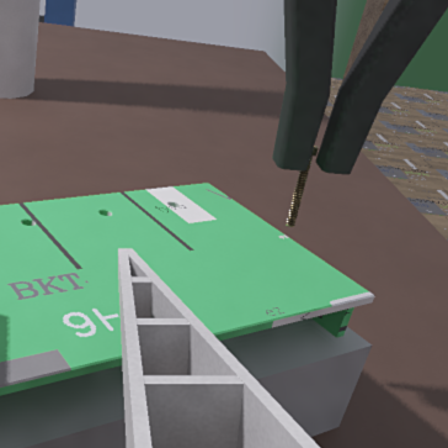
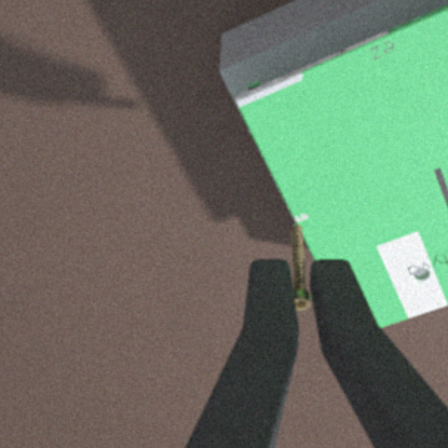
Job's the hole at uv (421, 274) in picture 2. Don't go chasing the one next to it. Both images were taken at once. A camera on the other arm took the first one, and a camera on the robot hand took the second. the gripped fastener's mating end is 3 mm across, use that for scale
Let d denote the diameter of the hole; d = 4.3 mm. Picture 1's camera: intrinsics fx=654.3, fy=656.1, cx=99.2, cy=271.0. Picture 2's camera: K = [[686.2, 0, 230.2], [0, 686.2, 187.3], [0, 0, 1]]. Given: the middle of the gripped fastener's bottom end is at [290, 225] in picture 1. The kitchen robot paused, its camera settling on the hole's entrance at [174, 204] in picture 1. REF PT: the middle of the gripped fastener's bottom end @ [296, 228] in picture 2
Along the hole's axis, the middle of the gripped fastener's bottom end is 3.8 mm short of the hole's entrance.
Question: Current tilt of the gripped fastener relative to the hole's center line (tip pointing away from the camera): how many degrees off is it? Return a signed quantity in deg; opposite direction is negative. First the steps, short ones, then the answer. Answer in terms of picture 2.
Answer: If it were straight, the gripped fastener would be seen about 33° from end-on
It's seen about 41° from end-on
Its rear end leans 41 - 33 = 8° away from the camera, so its tip points towards the camera
Final answer: -8
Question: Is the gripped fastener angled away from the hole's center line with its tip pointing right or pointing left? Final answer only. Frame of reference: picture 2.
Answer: Right
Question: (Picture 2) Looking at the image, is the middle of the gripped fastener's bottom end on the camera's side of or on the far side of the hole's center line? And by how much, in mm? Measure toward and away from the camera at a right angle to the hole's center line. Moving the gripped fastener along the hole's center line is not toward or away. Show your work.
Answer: Picture 2: tip at [296, 228], hole at [421, 274]
Picture 1: tip at [290, 225], hole at [174, 204]
Let g be the gap along the axis, d the offset away from picture 2's camera, and s the offset to the right in picture 2
s ≈ -28.2 mm
In picture 2 it looks -20.9 mm out along the axis: 0.63 g + 0.77 d + 0.09 s = -20.9
In picture 1 it looks -0.1 mm out along the axis: 0.92 g + 0.34 d - 0.2 s = -0.1
Solving: g = 3.7 mm, d = -26.9 mm
Final answer: Camera's side, 26.9 mm
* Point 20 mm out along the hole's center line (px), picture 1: [185, 148]
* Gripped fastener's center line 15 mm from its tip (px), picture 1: [301, 180]
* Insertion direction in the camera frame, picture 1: [-0.12, 0.86, 0.50]
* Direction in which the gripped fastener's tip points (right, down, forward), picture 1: [-0.14, 0.92, 0.37]
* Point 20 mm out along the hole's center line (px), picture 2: [439, 323]
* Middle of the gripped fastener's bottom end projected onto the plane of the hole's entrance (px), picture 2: [295, 220]
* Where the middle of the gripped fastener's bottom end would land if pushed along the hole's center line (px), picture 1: [287, 236]
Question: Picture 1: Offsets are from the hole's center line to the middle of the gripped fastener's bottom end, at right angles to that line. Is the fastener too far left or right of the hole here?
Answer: right
